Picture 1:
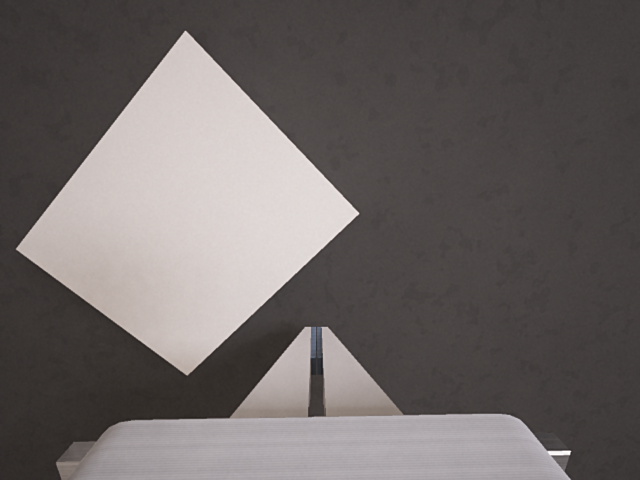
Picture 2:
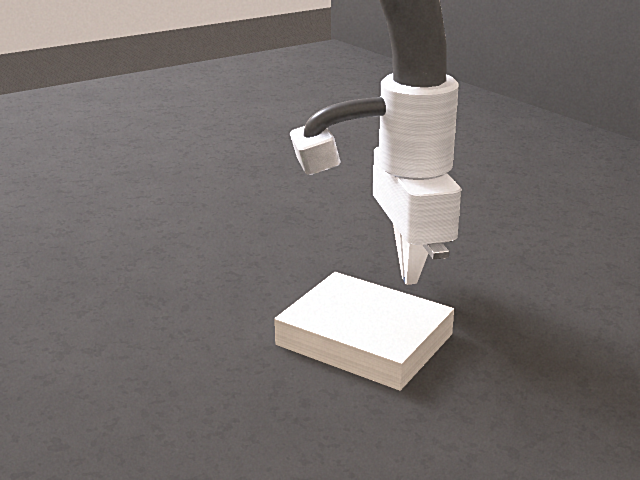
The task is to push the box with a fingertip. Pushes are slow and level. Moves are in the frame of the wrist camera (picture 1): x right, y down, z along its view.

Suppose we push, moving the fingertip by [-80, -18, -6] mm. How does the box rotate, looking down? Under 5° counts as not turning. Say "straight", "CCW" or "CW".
CW

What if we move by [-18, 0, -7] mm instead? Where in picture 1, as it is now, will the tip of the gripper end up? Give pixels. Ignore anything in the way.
[275, 340]

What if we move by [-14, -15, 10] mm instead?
[289, 299]

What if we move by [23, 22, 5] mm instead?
[363, 373]

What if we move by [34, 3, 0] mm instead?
[386, 341]
